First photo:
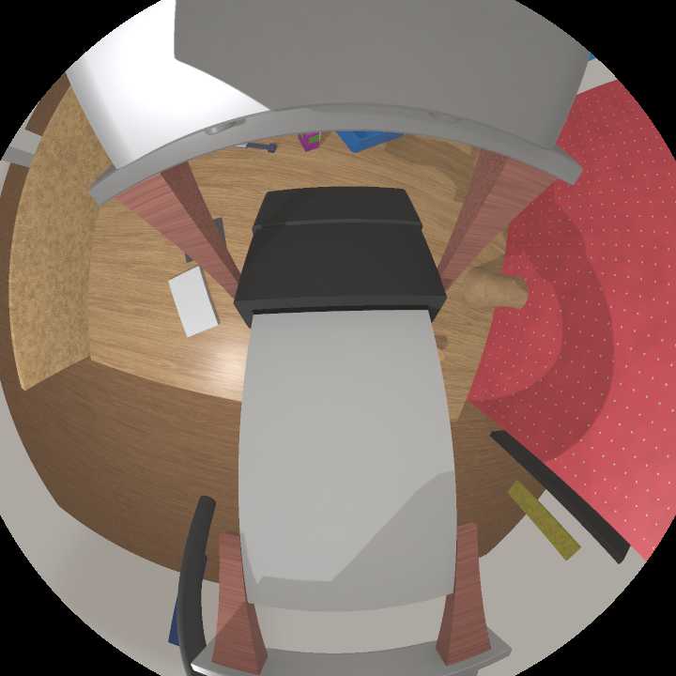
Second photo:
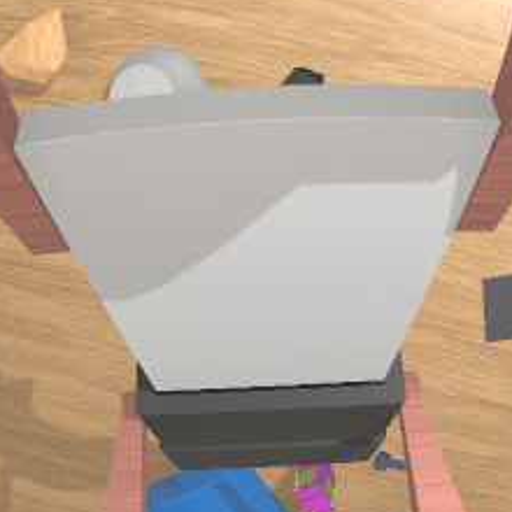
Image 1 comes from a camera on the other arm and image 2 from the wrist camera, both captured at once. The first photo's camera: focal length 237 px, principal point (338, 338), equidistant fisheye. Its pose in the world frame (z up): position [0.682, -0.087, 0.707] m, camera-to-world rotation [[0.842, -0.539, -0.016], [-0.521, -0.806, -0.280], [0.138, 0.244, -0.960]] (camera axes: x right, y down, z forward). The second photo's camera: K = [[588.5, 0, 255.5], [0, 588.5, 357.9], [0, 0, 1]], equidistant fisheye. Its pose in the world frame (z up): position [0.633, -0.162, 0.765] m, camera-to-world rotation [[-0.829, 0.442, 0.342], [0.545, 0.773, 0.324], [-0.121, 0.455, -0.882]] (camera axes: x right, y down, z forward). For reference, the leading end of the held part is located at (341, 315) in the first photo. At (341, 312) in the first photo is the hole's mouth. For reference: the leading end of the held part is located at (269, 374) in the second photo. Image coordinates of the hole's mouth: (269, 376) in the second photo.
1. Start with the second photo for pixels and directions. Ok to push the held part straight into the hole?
Yes. It's lined up and straight, so guide it straight in.
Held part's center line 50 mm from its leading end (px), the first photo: (347, 468)
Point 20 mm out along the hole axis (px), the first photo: (343, 365)
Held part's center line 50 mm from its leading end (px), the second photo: (265, 287)
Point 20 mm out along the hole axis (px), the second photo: (268, 349)
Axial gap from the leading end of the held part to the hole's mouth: 0.1 cm
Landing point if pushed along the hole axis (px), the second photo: (269, 376)
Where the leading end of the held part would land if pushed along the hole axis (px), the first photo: (341, 312)
